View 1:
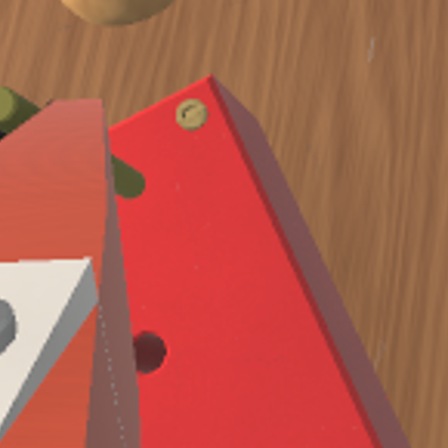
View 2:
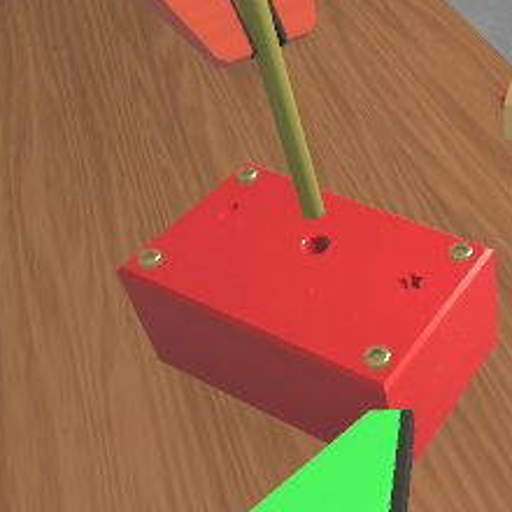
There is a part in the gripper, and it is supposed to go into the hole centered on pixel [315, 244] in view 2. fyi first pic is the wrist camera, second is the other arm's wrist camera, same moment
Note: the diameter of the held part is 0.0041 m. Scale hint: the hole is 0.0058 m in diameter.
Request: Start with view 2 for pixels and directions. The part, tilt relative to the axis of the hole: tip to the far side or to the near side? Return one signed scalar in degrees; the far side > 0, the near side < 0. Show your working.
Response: If it were straight, the part would be seen about 50° from end-on
It's seen about 50° from end-on
Its tail end leans 50 - 50 = 0°
Final answer: 0

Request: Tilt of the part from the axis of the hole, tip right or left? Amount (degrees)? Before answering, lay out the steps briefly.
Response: Tip at (313, 213)
30 mm back along its center line: (274, 76)
If it were straight, that would be at (281, 74)
The difference has a component of 7.0 px left
At about 6.34 px/mm, that's 7.0 / 6.34 = 1.1 mm
Its tail end leans asin(1.1 / 30) = 2° that way, so its tip points right
Final answer: right, 2°

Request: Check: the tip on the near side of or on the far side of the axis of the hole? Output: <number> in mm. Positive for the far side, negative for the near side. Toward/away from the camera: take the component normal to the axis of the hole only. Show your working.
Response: View 2: tip at (313, 213), hole at (315, 244)
View 1: tip at (131, 185), hole at (146, 353)
Let g be the gap along the axis, d the offset away from view 2's camera, and s the offset to the right in view 2
s ≈ 1.2 mm
In view 2 it looks 5.7 mm out along the axis: 0.74 g + 0.67 d = 5.7
In view 1 it looks -21.2 mm across the axis (down is positive): 0.99 d - 0.14 s = -21.2
Solving: g = 26.9 mm, d = -21.2 mm
Final answer: -21.2
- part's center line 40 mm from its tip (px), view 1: (17, 117)
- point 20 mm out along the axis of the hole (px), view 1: (99, 346)
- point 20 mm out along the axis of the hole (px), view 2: (298, 175)
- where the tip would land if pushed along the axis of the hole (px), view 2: (336, 309)
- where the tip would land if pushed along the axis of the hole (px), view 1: (189, 215)
